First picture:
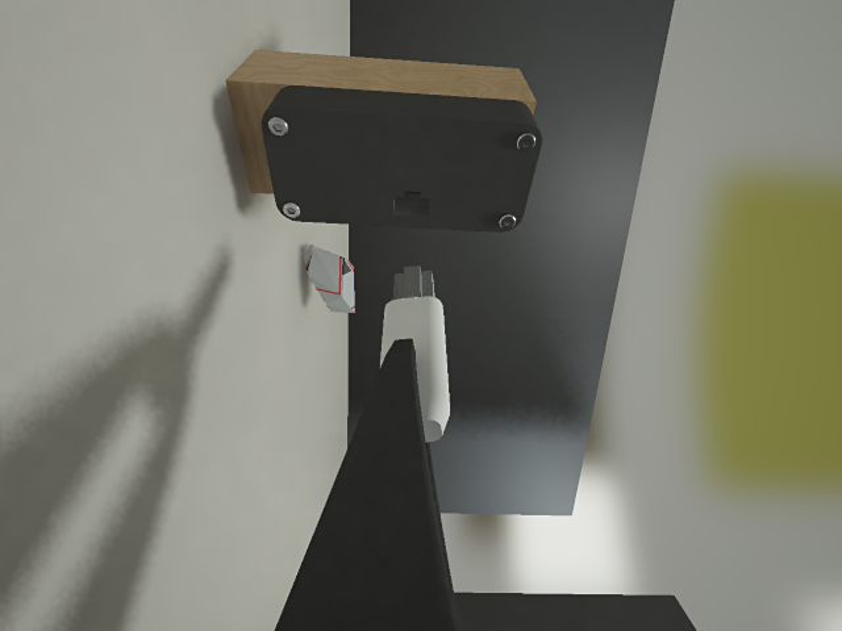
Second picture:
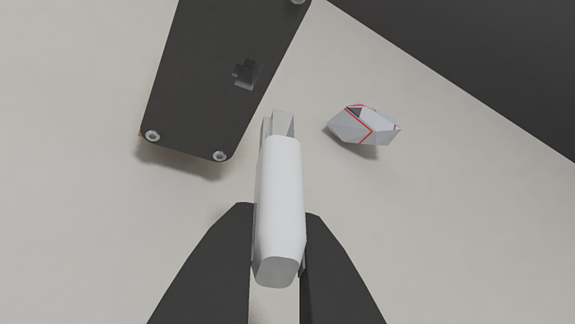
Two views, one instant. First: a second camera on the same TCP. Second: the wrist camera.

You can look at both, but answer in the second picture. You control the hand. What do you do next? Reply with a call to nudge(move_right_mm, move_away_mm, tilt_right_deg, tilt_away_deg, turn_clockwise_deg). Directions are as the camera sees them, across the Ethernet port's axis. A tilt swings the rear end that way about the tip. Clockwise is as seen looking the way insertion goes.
nudge(-9.9, -2.6, 2, 1, 11)
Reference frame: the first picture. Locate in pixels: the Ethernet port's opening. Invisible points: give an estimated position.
[411, 206]
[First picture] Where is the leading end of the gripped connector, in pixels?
[414, 280]
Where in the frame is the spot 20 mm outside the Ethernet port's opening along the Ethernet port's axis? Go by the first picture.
[411, 241]
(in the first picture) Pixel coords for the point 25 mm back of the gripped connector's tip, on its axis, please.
[414, 336]
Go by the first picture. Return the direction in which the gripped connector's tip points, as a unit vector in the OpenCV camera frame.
[-0.01, -0.67, 0.74]
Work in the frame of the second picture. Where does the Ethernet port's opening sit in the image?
[248, 74]
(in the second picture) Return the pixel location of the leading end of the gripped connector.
[278, 125]
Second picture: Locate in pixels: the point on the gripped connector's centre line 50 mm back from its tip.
[277, 255]
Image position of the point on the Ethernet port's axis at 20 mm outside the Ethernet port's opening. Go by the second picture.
[247, 107]
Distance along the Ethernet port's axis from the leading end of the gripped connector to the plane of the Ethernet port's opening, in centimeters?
2.63 cm
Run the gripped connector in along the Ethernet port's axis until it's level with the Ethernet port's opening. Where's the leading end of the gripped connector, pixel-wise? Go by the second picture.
[276, 80]
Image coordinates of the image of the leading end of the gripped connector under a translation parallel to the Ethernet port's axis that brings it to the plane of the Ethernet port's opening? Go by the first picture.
[415, 232]
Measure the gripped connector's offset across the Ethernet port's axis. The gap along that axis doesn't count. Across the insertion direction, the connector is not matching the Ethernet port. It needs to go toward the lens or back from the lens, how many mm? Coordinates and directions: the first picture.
Toward the lens, 10.2 mm.
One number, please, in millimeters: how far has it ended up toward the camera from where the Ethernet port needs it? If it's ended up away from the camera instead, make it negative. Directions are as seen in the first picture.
-10.2 mm
